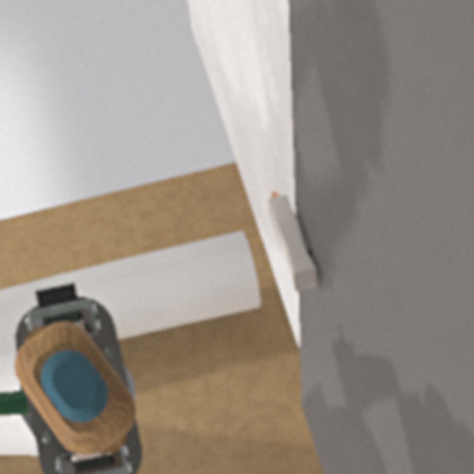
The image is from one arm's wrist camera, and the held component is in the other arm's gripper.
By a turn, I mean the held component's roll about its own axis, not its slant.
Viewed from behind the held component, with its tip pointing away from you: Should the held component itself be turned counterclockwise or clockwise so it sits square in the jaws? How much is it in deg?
24° counterclockwise
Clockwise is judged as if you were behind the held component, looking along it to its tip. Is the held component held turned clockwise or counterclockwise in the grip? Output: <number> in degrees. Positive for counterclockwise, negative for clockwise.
-24
